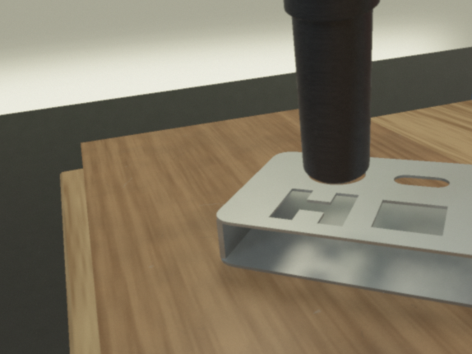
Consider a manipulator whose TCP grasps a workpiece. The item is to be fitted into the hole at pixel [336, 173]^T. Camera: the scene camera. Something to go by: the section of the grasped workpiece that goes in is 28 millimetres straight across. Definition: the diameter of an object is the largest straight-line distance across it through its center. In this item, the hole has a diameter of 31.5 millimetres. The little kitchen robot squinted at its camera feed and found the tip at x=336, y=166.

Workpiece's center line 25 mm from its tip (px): x=334, y=116
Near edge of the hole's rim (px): x=336, y=184
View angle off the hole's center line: 68°
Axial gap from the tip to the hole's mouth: 28.3 mm
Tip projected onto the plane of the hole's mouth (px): x=335, y=225
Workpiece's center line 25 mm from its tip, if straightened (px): x=336, y=109
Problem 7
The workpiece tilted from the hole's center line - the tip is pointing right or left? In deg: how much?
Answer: 1° right
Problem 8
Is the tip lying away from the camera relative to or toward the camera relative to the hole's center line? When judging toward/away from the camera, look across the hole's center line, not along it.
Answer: Toward
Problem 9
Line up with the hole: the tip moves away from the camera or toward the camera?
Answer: Away
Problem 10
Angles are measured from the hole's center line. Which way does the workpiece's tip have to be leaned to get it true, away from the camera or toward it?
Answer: Toward
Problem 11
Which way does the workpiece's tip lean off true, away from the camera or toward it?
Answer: Away
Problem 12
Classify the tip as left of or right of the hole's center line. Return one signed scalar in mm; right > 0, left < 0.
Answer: -0.4
